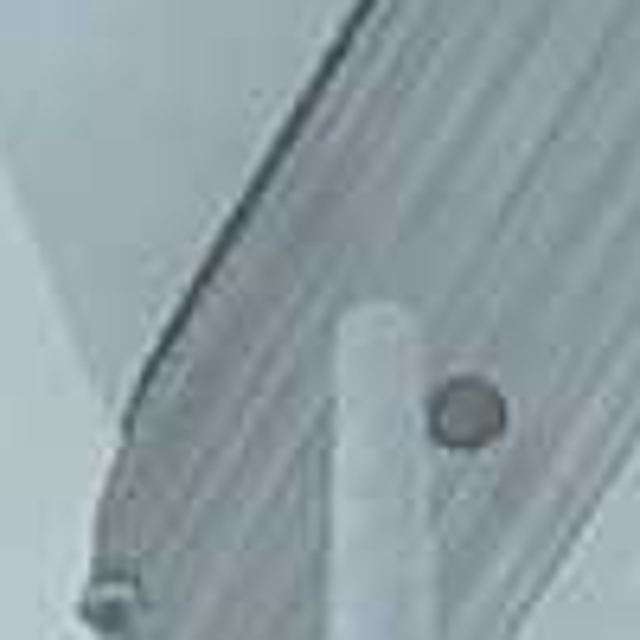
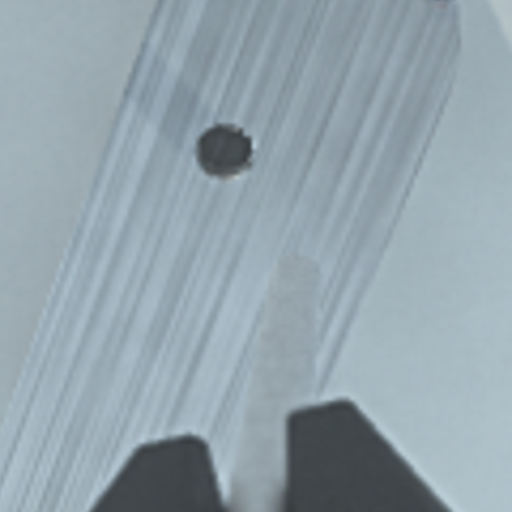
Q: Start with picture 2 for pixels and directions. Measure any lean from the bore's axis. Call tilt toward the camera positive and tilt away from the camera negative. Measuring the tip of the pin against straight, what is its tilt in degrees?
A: -4.2°

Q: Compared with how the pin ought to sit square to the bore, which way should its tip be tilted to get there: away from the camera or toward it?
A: Toward it

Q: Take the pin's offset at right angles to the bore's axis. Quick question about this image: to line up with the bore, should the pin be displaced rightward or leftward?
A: It should be displaced leftward.

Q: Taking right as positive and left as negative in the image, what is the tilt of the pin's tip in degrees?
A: 1.7°

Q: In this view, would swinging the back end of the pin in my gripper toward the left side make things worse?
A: Yes

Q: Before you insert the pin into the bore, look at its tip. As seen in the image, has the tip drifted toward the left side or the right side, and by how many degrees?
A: The right side, 1.7 degrees

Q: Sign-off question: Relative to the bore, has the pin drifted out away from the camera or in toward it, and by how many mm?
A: Out away from the camera, 8.4 mm

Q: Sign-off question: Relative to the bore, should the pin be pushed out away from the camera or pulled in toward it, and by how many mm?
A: In toward the camera, 8.4 mm

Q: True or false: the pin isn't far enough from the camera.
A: False
